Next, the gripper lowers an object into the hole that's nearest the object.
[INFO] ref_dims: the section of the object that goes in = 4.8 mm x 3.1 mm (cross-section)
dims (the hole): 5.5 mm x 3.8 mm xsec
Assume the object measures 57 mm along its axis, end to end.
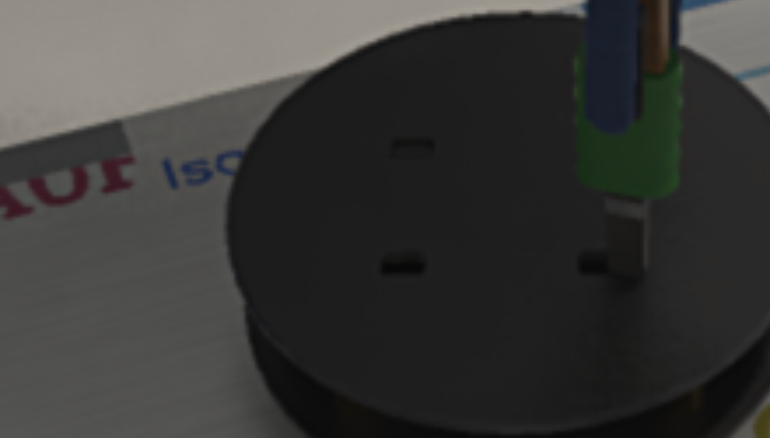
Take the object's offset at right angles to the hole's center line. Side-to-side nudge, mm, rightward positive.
-3.4 mm
